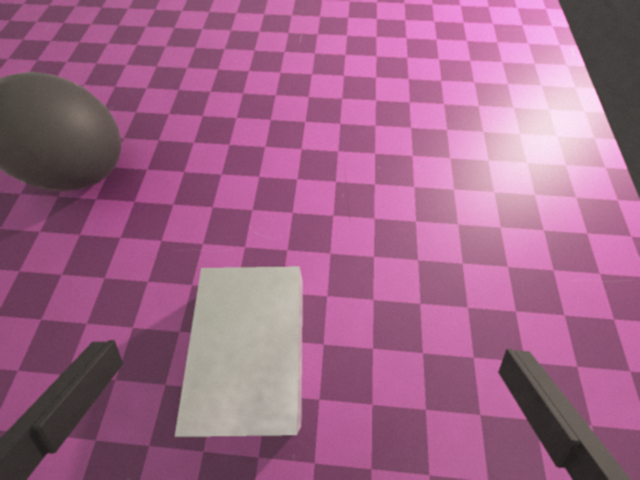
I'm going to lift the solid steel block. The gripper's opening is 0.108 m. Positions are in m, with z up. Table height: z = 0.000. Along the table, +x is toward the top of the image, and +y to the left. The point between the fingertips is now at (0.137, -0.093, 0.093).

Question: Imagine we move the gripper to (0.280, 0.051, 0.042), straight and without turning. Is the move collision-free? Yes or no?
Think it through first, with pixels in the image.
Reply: Path of the gripper's tip: (308, 355) to (87, 119)
Height above the table: 0.093 m to 0.042 m
After 0.156 m, a finger hits the ball at (10, 148).
Answer: No

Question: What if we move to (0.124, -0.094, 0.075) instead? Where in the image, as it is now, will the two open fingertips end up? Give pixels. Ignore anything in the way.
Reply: (147, 399) and (486, 407)

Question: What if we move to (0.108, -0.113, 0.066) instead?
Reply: (209, 450) and (543, 459)

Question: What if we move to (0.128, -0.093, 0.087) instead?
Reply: (124, 384) and (497, 393)

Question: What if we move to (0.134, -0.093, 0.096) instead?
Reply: (110, 360) and (510, 369)

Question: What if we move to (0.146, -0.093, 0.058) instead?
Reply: (178, 333) and (448, 339)

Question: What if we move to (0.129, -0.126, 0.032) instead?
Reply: (269, 380) and (508, 386)

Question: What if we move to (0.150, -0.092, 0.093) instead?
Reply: (131, 303) and (488, 310)

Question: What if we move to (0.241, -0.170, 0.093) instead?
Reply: (367, 92) and (625, 94)
